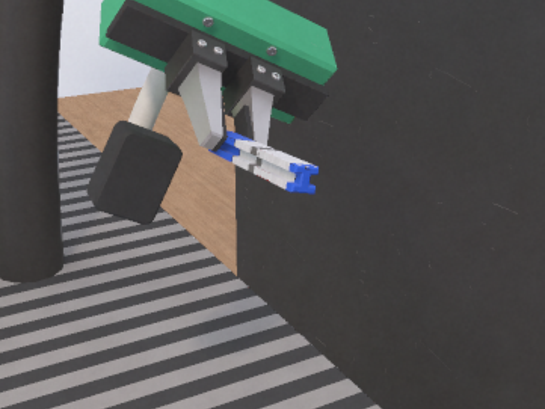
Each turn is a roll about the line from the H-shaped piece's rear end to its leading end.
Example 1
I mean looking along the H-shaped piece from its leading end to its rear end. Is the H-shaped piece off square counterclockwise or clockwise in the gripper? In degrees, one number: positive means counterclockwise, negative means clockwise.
14.0

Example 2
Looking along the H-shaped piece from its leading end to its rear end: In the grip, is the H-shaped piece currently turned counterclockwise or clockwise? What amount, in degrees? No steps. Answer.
14.0 degrees counterclockwise

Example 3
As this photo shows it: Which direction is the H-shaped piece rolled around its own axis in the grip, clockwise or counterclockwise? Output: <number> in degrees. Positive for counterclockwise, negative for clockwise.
14.0

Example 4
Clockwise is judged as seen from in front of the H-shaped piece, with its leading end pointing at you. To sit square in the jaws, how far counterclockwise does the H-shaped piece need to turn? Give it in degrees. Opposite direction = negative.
-14.0
